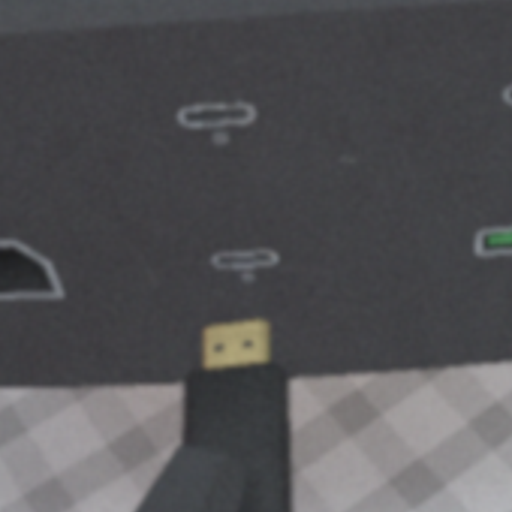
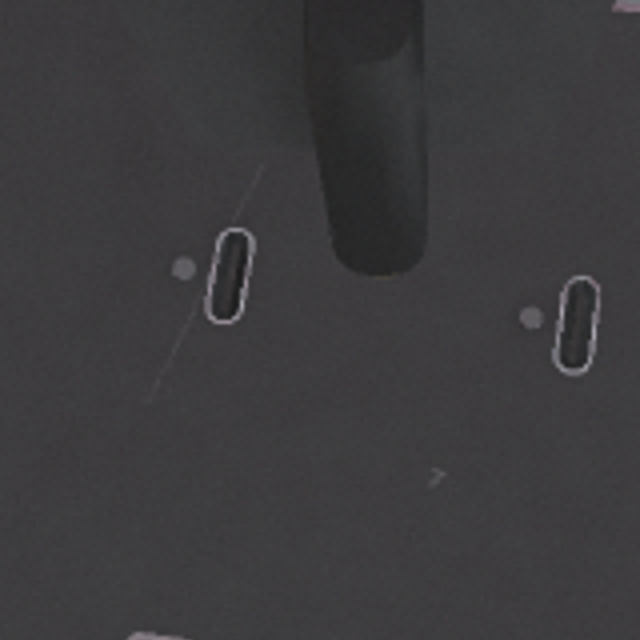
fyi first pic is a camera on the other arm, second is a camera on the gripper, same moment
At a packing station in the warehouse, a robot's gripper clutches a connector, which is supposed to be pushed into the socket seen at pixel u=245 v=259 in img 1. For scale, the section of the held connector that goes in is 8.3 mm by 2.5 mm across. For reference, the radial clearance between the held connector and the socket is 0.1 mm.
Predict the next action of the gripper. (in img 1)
Roll the connector 8.6 degrees clockwise, as seen from its back end. Shift the connector 1 mm to the right and 15 mm away from the viewer. Then guide it straight in.

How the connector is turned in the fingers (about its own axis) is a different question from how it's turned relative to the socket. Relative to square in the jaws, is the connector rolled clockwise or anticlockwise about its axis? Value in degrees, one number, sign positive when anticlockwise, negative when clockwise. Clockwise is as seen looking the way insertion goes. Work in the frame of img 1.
0.0

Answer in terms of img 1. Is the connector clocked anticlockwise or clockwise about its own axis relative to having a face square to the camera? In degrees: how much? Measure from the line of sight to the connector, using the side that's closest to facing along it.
anticlockwise, 15.4 degrees

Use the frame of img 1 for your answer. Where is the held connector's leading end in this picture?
[236, 327]

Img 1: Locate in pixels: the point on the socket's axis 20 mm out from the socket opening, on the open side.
[245, 383]

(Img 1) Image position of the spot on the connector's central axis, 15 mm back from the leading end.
[236, 437]

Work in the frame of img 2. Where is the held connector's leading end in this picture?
[383, 229]

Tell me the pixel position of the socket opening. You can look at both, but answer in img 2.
[230, 275]

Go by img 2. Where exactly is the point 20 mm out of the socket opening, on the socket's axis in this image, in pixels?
[202, 197]

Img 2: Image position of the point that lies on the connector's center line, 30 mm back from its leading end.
[368, 73]

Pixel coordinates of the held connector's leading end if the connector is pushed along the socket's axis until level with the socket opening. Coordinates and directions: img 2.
[390, 304]

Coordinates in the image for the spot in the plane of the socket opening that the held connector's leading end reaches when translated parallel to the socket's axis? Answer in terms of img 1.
[236, 197]
